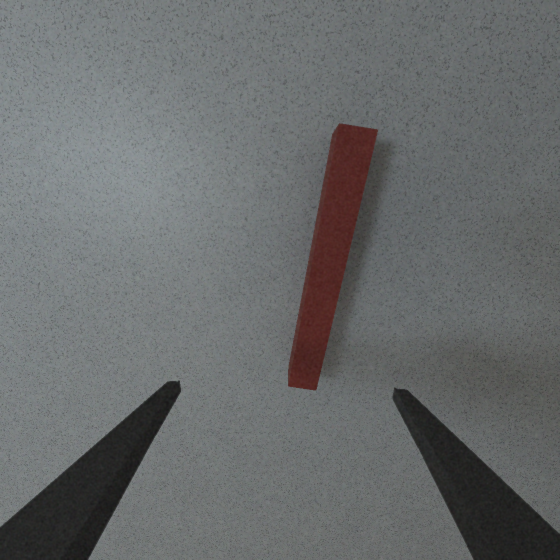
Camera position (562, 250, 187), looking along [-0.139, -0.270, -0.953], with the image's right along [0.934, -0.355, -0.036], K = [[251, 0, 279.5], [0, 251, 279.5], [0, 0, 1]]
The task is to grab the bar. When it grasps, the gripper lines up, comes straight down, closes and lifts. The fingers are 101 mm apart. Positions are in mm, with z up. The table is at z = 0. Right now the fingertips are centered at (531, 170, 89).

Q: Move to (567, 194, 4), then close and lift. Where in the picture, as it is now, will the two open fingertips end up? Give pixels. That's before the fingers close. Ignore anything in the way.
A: (253, 269) and (388, 272)

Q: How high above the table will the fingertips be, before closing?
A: 4 mm

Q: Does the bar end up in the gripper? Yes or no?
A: Yes

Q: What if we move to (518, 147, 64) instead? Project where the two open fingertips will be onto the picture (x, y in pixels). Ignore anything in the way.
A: (195, 392) and (363, 398)

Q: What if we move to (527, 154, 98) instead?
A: (181, 427) and (400, 436)
